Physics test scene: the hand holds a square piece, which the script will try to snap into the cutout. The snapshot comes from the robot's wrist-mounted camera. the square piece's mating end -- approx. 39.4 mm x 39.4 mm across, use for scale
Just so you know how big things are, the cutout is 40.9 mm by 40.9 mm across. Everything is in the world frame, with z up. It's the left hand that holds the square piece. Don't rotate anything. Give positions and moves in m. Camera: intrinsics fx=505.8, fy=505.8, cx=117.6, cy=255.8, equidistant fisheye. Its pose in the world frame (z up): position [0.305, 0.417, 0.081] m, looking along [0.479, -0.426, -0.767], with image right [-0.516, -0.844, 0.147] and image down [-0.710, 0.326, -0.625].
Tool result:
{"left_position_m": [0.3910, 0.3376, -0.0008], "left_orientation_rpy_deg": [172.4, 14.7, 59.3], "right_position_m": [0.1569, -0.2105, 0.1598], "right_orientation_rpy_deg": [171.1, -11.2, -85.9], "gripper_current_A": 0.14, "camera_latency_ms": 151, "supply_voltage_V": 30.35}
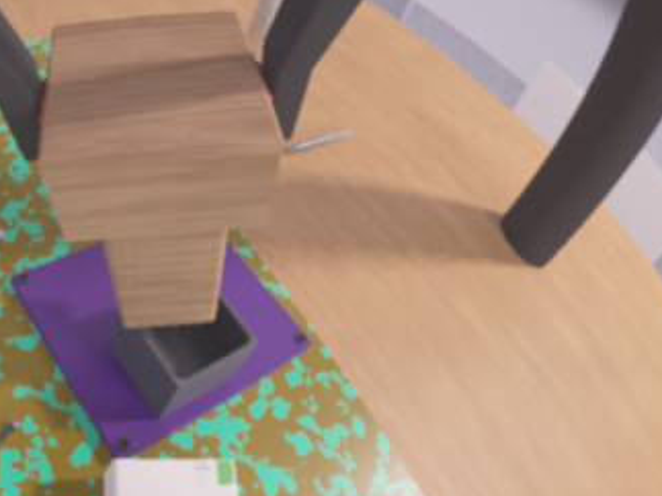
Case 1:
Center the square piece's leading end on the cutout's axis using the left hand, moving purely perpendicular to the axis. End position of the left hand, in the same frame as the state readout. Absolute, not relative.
[0.3727, 0.3343, -0.0008]
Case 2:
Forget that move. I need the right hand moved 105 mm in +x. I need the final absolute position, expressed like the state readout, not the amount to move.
[0.2619, -0.2105, 0.1598]
